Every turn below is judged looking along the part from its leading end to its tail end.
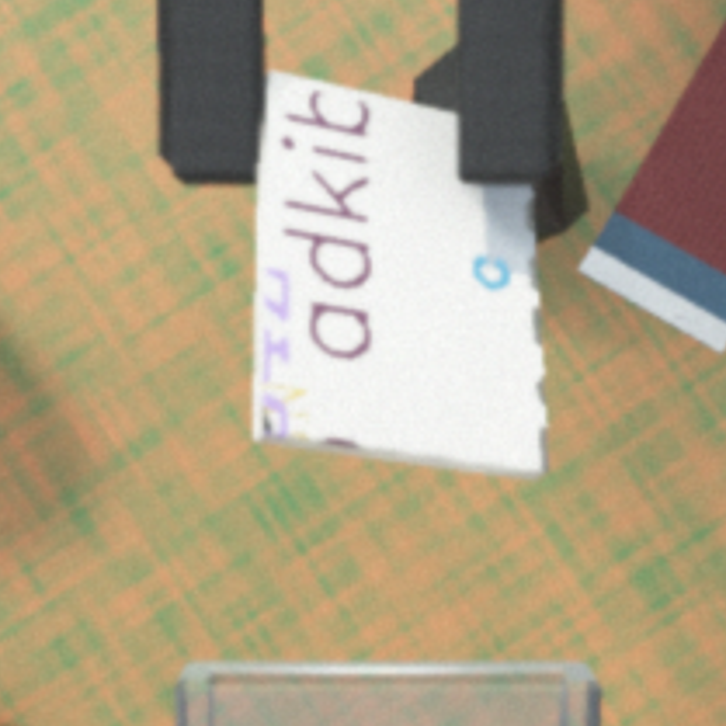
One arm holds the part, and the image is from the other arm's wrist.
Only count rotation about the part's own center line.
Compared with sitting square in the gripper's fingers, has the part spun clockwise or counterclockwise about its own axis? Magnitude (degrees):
clockwise, 22.4 degrees
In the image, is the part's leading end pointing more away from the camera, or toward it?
toward
